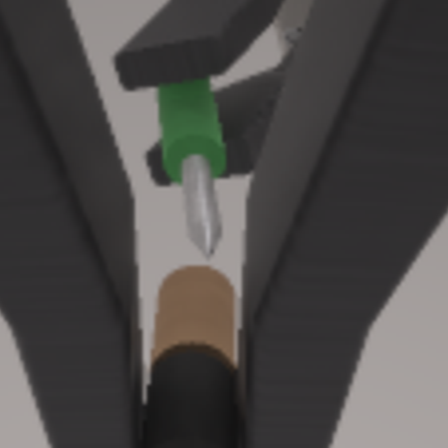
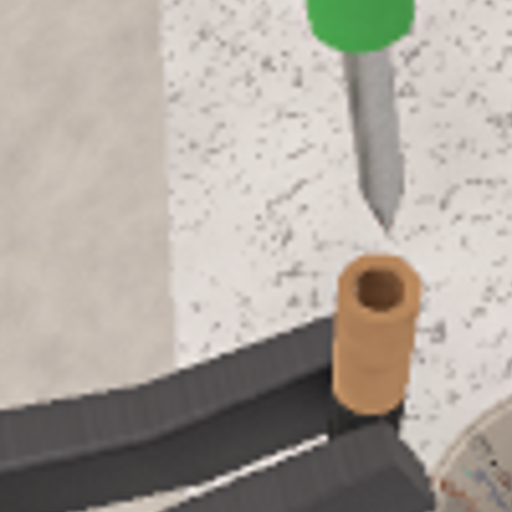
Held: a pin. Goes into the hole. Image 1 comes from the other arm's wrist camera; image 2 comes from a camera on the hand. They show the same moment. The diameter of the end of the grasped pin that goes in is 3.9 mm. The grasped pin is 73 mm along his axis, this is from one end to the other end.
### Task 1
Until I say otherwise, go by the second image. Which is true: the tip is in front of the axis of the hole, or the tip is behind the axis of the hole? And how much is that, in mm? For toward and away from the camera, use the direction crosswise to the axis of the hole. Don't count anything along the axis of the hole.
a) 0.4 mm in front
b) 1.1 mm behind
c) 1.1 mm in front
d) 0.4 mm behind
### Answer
c
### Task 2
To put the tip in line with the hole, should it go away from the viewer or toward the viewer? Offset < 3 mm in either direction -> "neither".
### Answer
neither
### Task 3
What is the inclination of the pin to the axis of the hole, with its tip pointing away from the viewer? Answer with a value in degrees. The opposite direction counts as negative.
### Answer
-2
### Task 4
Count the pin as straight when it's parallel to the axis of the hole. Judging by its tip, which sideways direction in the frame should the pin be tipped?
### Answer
Left
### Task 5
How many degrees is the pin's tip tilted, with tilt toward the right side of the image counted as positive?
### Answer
8°
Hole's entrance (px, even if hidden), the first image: [196, 298]
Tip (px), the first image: [208, 256]
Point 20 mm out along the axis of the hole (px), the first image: [200, 230]
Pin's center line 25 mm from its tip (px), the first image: [195, 165]
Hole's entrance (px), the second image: [379, 287]
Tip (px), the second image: [387, 230]
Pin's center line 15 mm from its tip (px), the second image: [373, 115]
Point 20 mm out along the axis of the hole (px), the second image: [393, 156]
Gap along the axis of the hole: 11.0 mm
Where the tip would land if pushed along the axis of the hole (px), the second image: [380, 297]
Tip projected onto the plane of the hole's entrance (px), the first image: [207, 296]
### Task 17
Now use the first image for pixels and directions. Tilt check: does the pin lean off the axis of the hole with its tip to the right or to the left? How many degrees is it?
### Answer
5° right
